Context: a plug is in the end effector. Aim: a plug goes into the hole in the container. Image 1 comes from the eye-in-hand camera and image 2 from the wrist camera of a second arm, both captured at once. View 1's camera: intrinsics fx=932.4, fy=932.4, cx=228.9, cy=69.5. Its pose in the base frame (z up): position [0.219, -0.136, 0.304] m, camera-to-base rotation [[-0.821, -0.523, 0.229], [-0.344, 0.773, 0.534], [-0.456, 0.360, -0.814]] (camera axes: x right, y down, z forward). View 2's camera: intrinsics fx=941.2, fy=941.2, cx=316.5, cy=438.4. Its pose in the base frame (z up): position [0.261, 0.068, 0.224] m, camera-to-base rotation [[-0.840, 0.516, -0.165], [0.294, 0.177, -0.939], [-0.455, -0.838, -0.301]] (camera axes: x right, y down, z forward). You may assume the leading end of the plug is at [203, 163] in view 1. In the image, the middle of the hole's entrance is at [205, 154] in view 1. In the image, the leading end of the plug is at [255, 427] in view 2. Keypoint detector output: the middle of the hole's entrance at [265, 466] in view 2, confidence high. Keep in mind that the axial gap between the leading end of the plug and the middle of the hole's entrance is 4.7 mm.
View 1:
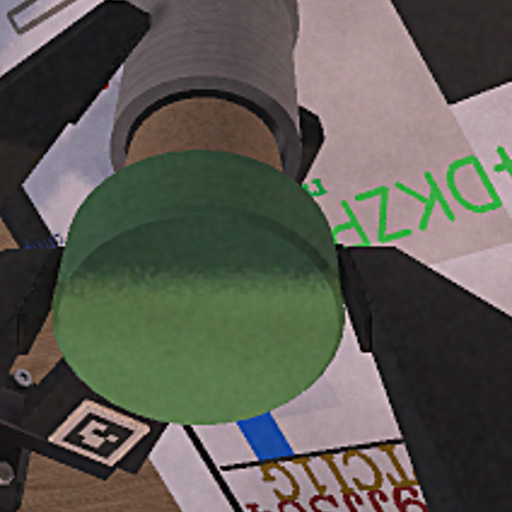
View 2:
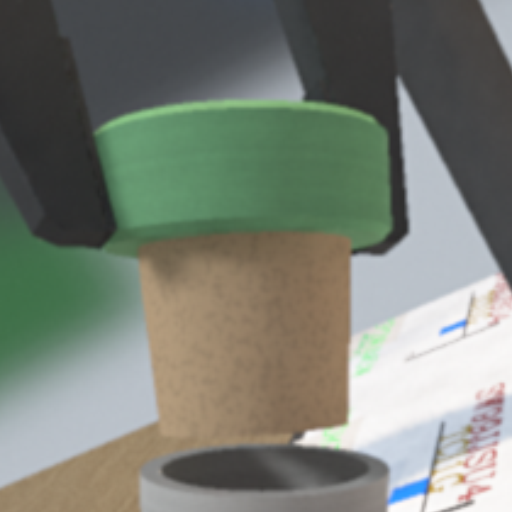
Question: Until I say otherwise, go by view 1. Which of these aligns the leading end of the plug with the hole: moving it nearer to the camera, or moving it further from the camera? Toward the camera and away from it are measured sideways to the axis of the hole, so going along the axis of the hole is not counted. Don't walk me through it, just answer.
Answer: Further
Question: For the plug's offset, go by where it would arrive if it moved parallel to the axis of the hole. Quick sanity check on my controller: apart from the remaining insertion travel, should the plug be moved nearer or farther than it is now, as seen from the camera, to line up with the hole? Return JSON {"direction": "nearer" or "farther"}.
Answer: {"direction": "farther"}
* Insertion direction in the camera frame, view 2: [0.00, 0.98, 0.18]
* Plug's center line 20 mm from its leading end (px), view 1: [201, 245]
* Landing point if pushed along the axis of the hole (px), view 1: [204, 144]
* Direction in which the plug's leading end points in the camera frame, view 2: [0.05, 0.99, 0.10]
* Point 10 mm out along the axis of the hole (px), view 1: [203, 196]
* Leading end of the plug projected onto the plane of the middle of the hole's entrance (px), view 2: [255, 464]
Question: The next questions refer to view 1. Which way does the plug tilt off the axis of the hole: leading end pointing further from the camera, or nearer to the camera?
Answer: Further
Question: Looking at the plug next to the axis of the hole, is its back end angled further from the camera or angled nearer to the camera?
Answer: Nearer
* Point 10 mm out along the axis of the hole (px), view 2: [265, 387]
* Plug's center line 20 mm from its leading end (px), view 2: [246, 266]
